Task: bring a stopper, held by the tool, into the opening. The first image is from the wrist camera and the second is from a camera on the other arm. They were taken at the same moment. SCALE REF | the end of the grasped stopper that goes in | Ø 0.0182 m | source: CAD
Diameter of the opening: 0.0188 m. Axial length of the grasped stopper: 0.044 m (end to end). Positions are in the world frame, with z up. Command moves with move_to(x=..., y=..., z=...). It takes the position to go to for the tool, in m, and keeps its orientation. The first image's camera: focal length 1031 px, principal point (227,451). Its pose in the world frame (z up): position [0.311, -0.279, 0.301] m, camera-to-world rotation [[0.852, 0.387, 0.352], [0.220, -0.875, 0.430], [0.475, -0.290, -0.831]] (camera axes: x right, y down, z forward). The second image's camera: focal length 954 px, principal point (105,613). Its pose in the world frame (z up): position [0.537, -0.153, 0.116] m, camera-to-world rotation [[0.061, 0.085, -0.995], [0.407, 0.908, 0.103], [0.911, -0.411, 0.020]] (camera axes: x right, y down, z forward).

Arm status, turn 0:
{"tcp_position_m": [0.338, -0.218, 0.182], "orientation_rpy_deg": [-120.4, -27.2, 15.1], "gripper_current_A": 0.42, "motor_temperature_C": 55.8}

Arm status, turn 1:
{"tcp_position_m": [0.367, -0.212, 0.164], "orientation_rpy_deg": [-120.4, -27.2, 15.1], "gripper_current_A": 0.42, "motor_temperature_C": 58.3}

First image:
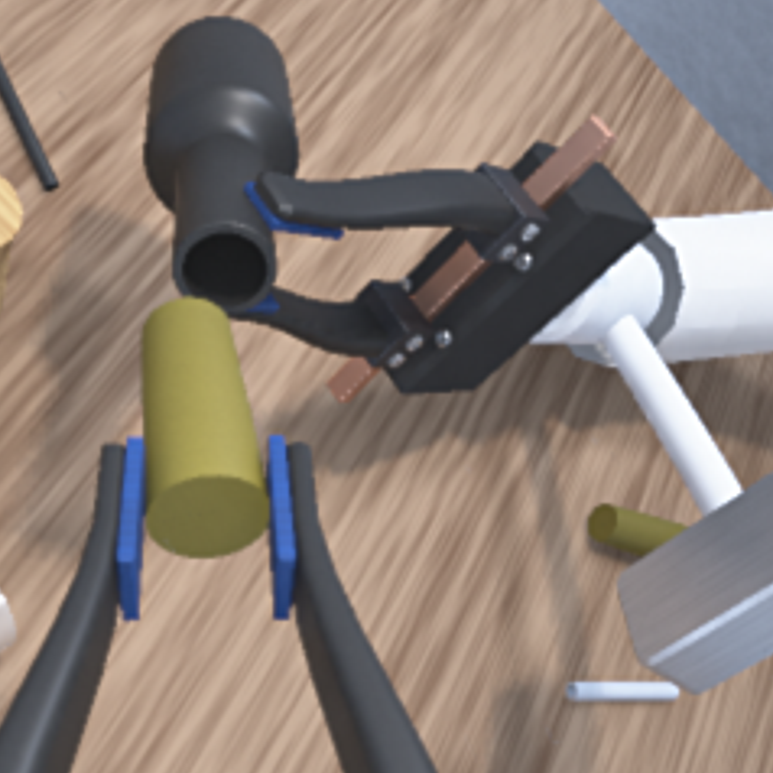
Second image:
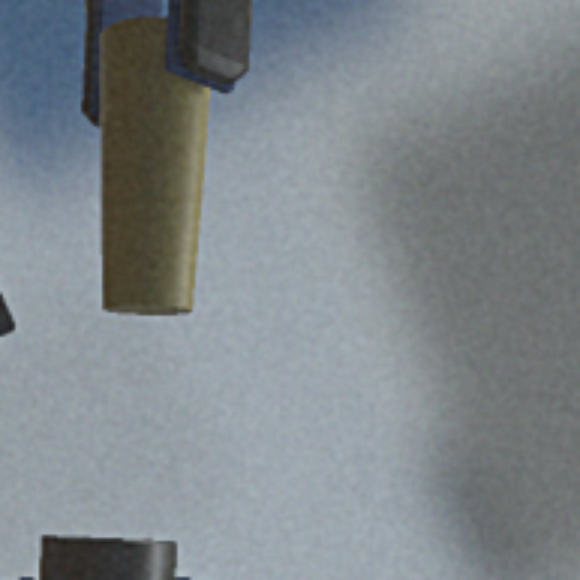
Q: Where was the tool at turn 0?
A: [0.338, -0.218, 0.182]
